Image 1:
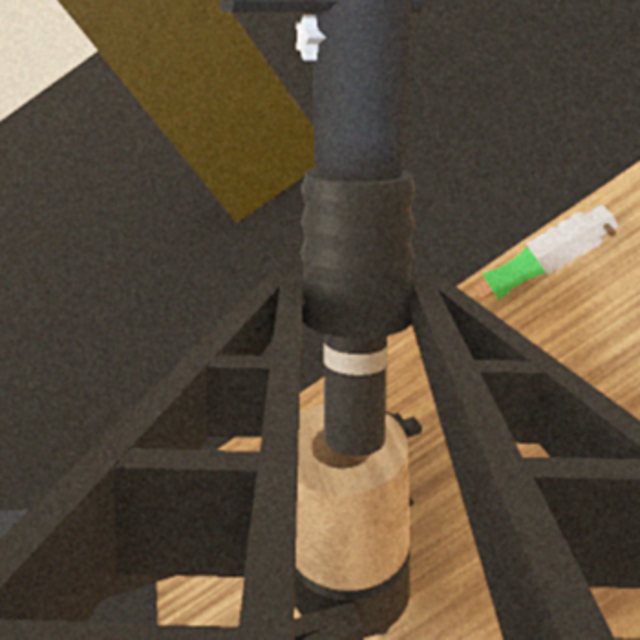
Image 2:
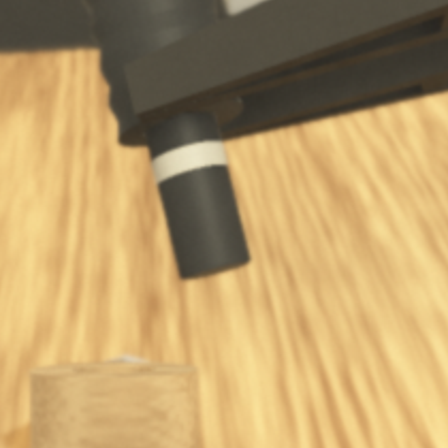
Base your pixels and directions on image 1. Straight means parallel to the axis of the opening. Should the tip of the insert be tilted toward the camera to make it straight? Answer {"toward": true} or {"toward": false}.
{"toward": false}

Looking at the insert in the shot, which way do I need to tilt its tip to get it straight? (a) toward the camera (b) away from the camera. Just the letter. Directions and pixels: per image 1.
b

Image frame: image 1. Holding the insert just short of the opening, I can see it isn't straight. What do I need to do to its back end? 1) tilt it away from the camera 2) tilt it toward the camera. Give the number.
2

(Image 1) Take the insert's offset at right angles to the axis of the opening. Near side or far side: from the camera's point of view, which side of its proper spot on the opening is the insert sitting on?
Near side

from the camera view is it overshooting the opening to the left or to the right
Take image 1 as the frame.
to the right

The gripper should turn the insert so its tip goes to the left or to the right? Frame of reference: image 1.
So the tip goes to the right.
